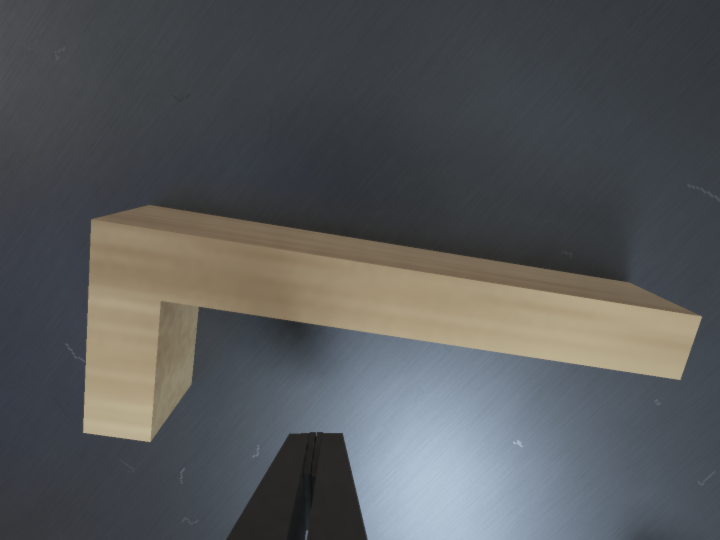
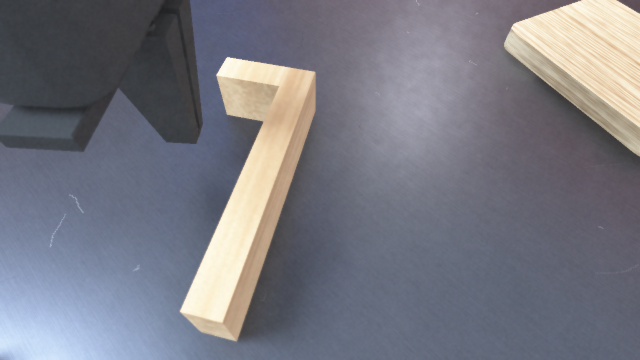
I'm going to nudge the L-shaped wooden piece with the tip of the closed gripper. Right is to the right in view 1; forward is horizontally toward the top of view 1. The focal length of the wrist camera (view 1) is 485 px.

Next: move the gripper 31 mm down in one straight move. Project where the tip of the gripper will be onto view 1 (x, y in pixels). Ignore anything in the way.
(324, 397)

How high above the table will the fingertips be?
-5 mm

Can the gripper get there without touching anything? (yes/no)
no

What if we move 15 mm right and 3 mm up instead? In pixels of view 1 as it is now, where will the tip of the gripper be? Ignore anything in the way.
(378, 464)
